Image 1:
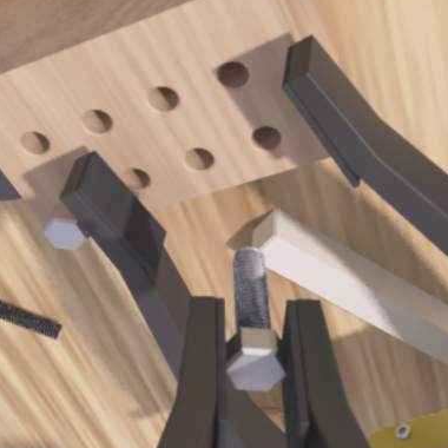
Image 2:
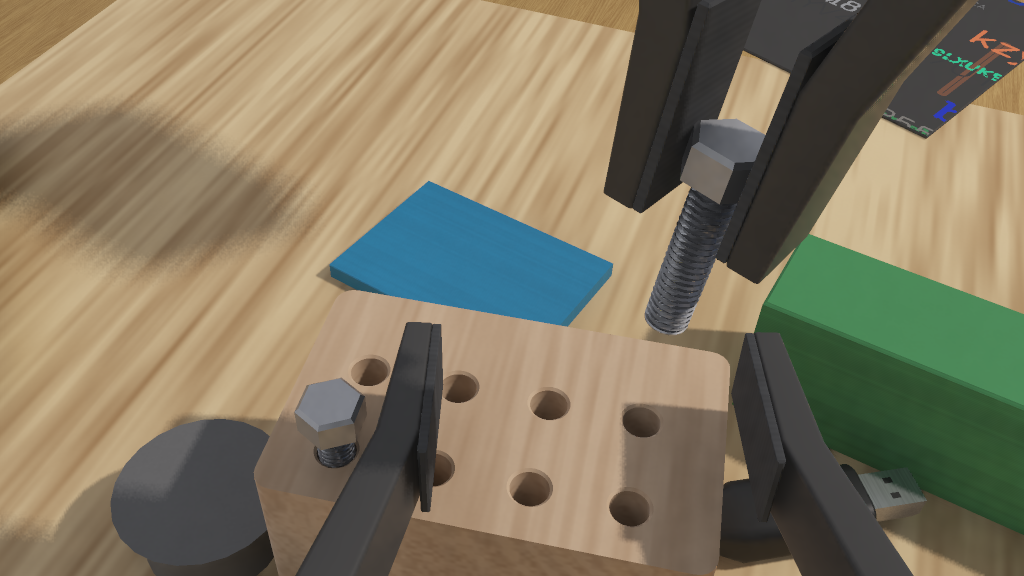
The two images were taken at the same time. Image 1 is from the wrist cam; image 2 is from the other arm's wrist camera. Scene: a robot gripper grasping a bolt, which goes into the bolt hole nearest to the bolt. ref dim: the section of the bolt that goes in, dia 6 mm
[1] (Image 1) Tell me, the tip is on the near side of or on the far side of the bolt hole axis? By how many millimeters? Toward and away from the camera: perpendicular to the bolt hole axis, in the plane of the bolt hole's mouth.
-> 2.9 mm to the near side

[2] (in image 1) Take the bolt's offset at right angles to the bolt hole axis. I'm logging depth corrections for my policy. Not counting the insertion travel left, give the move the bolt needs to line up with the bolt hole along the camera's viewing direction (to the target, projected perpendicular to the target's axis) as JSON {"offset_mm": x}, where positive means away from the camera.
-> {"offset_mm": 2.9}

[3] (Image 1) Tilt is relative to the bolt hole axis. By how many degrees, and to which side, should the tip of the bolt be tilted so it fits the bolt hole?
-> 5° to the right

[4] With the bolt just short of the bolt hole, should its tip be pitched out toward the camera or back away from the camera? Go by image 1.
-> Out toward the camera

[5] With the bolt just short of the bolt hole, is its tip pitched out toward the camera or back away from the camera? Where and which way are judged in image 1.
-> Back away from the camera

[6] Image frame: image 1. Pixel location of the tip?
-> (248, 258)

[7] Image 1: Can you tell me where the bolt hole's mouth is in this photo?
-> (266, 139)

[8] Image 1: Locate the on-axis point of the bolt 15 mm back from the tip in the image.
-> (252, 315)

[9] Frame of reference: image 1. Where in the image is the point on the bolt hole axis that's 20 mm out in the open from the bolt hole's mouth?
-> (262, 204)

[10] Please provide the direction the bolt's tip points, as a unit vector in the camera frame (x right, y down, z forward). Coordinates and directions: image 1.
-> [0.02, -0.64, 0.77]

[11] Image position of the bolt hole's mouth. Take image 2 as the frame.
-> (630, 506)

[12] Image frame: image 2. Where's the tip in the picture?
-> (665, 320)

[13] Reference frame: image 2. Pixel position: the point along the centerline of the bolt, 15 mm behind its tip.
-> (700, 231)

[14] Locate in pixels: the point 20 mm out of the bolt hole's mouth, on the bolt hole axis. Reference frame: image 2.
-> (647, 426)

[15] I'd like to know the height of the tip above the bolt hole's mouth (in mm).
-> 37.8

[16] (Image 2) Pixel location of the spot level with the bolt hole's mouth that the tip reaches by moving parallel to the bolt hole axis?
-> (629, 487)

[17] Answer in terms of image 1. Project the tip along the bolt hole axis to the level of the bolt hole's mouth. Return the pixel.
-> (258, 128)
